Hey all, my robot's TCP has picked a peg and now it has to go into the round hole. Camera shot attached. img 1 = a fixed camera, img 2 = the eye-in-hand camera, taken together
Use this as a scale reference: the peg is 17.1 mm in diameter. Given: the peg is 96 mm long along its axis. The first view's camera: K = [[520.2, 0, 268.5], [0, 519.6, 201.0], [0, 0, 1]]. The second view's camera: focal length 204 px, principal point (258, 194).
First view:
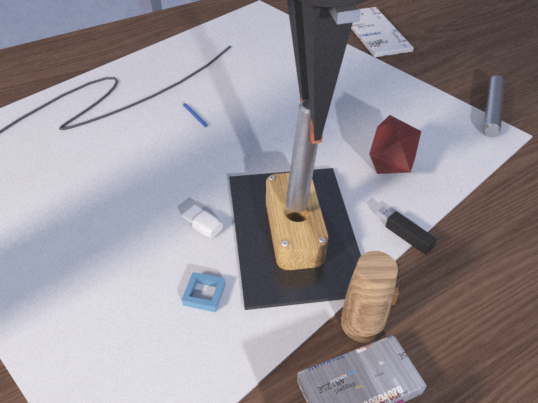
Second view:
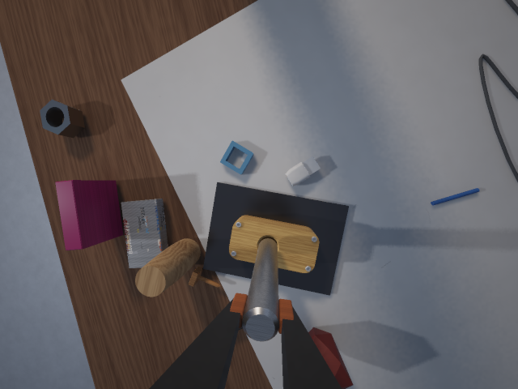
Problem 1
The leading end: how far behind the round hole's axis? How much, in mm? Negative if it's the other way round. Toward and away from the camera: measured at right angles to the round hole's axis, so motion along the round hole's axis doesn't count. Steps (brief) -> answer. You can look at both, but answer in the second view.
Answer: The second view: leading end at (268, 246), round hole at (268, 245)
The first view: leading end at (295, 206), round hole at (297, 212)
Let g be the gap along the axis, d the offset away from the second view's camera, and s the offset to the right in the second view
s ≈ 0.0 mm
In the second view it looks 0.7 mm out along the axis: 0.3 g + 0.95 d = 0.7
In the first view it looks 4.5 mm out along the axis: 0.68 g + 0.22 d + 0.7 s = 4.5
Solving: g = 7.1 mm, d = -1.5 mm
Answer: -1.5

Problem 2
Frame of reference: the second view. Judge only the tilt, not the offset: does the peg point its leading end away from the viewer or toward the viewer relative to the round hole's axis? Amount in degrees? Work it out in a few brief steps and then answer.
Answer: If it were straight, the peg would be seen about 18° from end-on
It's seen about 21° from end-on
Its rear end leans 21 - 18 = 3° away from the viewer, so its leading end points toward the viewer
Answer: 3 deg toward

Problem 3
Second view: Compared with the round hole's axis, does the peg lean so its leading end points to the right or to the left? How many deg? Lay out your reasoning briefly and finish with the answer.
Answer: Leading end at (268, 246)
50 mm back along its center line: (265, 274)
If it were straight, that would be at (265, 270)
The difference has a component of 0.0 px to the right
At about 1.5 px/mm, that's 0.0 / 1.5 = 0.0 mm
Its rear end leans asin(0.0 / 50) = 0° that way
Answer: 0 deg
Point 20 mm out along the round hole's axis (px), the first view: (298, 194)
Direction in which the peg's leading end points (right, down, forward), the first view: [-0.07, 0.70, 0.71]
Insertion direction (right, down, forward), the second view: [0.08, -0.06, 1.00]
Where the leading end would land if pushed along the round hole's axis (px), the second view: (268, 244)
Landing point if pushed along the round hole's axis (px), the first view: (295, 212)
